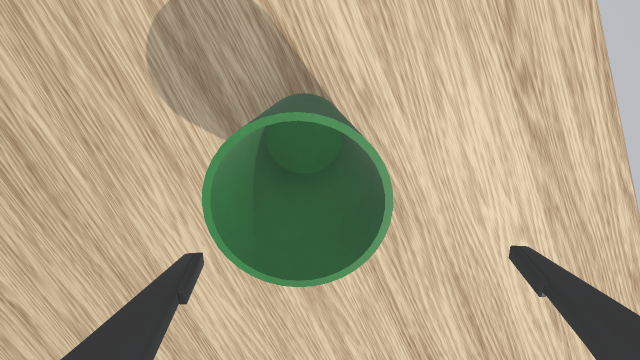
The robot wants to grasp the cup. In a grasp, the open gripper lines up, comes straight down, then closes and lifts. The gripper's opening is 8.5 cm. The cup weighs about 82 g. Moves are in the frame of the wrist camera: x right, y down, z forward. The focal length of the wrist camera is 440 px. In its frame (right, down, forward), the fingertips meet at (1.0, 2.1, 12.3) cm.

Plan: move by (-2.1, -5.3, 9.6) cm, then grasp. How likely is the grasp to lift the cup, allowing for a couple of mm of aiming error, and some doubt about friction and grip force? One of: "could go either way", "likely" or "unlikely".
could go either way
